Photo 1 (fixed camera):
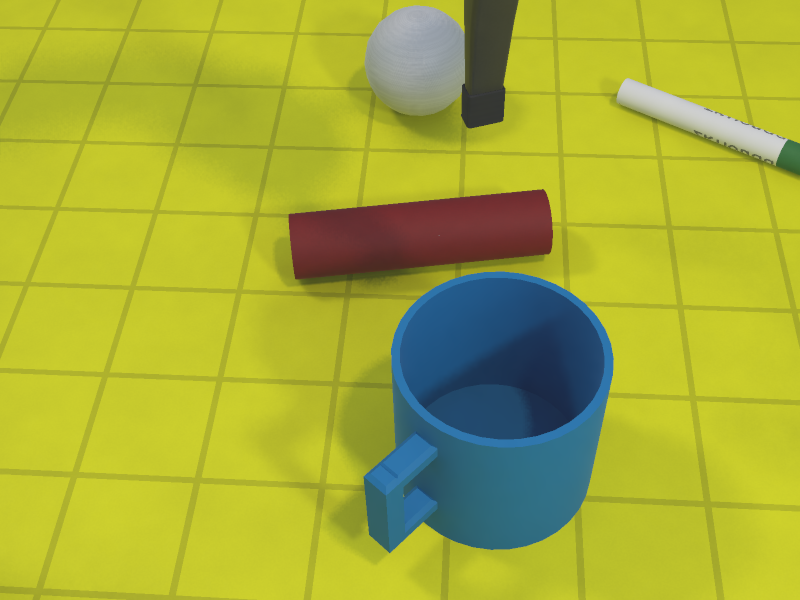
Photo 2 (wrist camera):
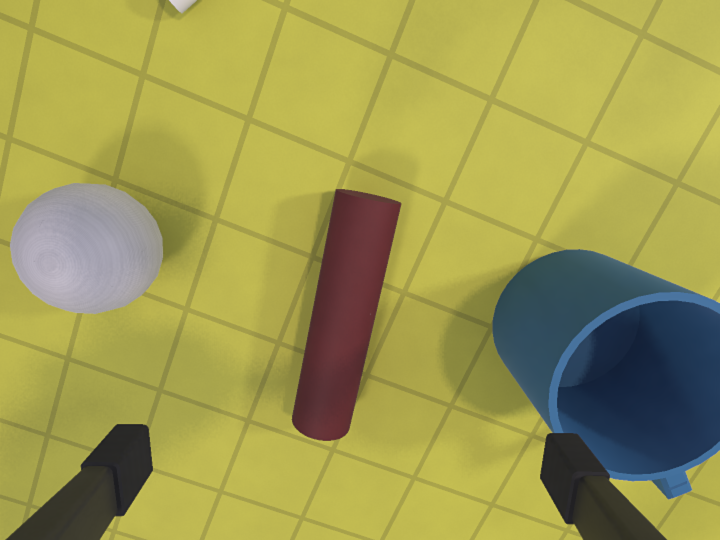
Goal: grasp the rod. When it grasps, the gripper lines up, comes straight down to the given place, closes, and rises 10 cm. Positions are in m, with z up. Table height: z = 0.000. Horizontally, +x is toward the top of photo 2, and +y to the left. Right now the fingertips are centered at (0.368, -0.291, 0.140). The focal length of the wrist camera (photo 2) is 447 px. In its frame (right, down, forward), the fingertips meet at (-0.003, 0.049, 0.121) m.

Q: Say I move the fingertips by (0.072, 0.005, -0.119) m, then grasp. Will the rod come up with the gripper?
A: No.
